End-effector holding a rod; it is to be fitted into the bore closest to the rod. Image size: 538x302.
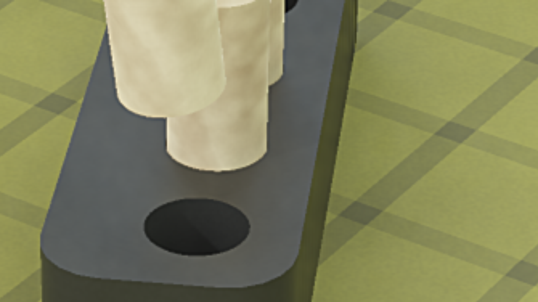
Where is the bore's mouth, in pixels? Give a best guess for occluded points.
(196, 226)

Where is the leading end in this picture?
(171, 85)

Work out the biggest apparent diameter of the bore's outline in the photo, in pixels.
107 px

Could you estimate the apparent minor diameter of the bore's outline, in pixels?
58 px

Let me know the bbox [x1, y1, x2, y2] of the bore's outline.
[143, 198, 250, 256]

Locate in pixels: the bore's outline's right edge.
(250, 226)

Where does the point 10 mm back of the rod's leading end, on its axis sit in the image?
(162, 14)

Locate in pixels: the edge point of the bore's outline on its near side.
(196, 256)

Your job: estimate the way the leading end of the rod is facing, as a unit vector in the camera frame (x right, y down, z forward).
[0.12, 0.74, 0.66]

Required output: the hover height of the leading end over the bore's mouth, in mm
21.4 mm

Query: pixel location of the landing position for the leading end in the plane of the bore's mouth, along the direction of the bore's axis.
(171, 236)

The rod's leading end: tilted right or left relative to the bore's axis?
right

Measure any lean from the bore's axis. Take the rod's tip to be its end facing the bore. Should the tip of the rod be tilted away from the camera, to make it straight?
No

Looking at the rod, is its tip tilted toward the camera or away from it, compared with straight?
away

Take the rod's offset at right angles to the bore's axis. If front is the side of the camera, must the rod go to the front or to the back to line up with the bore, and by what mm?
To the back, 2.3 mm.

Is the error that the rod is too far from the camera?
No
